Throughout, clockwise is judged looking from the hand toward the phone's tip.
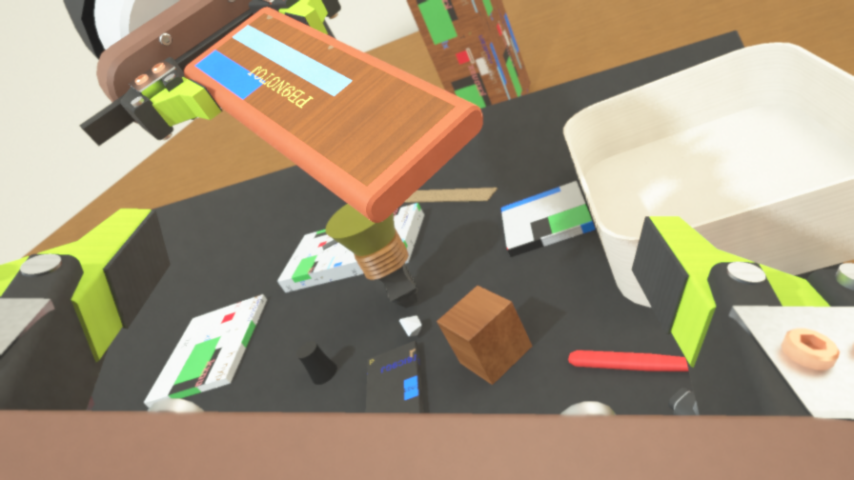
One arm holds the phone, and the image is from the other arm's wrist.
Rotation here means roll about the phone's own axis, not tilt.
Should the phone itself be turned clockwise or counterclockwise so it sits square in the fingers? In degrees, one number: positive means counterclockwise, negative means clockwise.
2
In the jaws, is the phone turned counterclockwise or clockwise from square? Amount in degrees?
clockwise, 2 degrees
